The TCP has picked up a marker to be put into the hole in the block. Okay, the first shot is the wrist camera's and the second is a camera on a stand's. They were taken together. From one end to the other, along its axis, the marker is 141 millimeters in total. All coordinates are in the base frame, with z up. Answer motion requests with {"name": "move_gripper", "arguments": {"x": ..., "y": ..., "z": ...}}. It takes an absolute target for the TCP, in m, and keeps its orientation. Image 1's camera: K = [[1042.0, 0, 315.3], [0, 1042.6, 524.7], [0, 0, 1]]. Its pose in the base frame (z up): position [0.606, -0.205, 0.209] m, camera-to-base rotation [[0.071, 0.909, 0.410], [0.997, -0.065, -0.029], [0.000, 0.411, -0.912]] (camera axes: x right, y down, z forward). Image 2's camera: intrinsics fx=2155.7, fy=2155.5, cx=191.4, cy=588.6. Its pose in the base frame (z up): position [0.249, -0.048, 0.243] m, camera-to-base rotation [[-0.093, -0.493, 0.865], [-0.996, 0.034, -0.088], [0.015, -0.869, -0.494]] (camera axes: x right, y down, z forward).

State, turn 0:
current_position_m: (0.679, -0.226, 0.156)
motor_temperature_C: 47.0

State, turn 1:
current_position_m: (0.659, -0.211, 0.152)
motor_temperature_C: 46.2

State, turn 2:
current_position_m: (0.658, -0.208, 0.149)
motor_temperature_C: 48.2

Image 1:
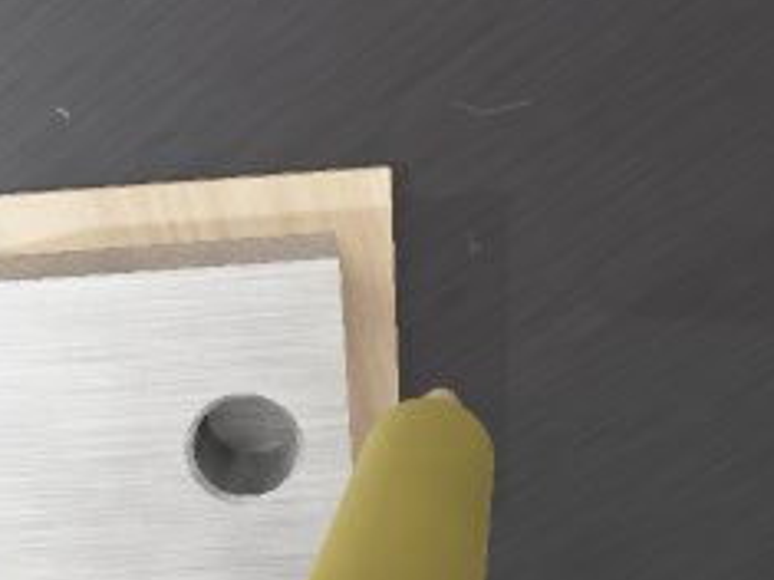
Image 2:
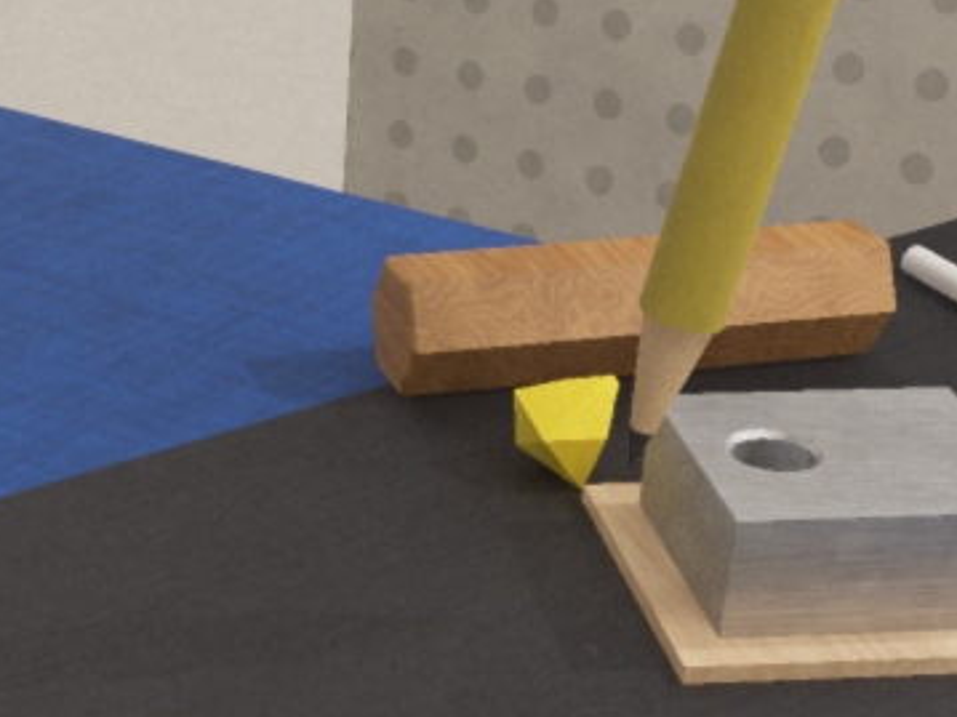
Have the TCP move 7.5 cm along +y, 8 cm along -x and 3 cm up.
{"name": "move_gripper", "arguments": {"x": 0.578, "y": -0.133, "z": 0.179}}
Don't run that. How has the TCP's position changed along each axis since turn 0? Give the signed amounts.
(-0.021, 0.018, -0.007)
